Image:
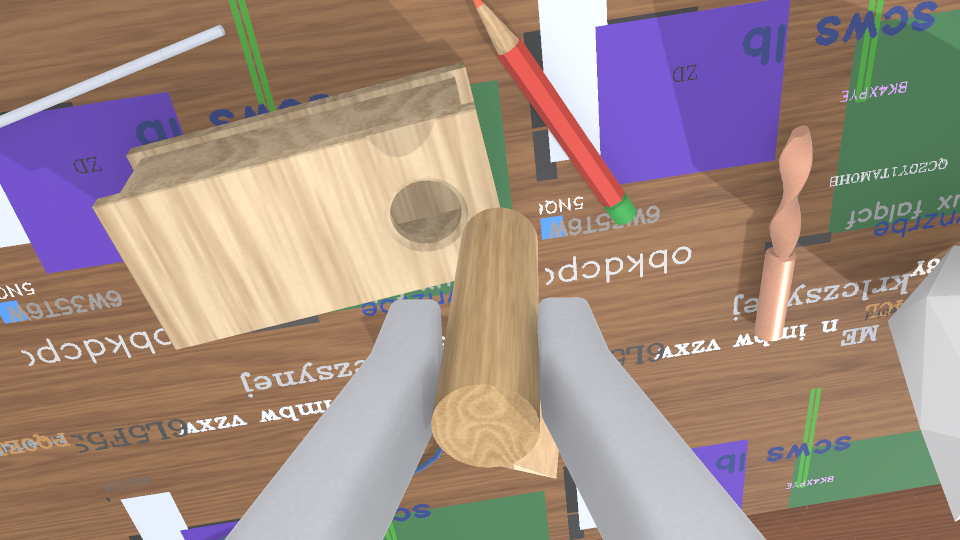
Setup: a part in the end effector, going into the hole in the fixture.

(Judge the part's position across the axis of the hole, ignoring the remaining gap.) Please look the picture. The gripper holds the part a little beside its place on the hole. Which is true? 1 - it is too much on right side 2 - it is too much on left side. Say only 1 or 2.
1
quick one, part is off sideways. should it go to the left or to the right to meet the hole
to the left
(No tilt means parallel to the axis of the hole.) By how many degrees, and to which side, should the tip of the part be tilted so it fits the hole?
8° to the left
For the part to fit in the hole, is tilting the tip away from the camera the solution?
No
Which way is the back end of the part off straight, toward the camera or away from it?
Toward the camera, by 4°.
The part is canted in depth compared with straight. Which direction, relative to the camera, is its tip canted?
Away from the camera
